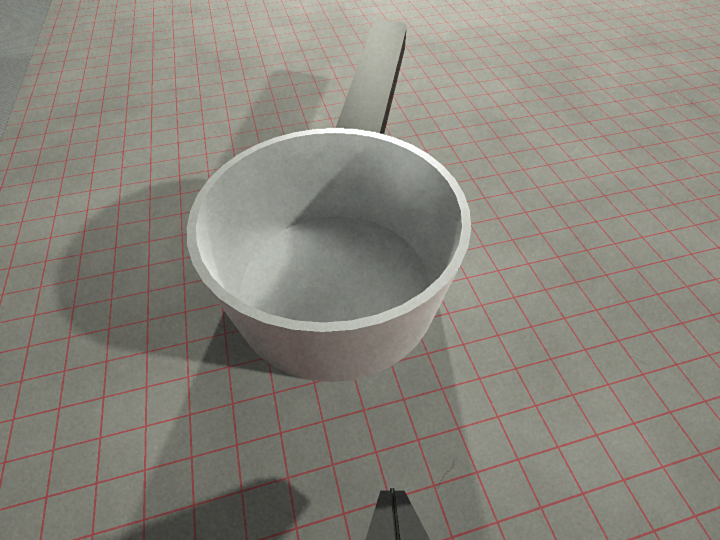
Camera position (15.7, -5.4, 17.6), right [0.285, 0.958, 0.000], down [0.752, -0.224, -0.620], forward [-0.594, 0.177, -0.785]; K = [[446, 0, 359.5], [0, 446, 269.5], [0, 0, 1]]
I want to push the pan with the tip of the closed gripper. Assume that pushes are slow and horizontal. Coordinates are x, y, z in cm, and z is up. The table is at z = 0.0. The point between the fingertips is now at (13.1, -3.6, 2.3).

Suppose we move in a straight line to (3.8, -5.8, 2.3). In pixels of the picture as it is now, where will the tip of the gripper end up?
(270, 285)

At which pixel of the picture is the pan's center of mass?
(338, 242)

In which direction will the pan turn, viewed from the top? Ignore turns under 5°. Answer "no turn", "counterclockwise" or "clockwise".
clockwise

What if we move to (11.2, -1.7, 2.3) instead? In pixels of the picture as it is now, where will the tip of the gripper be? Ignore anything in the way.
(427, 424)
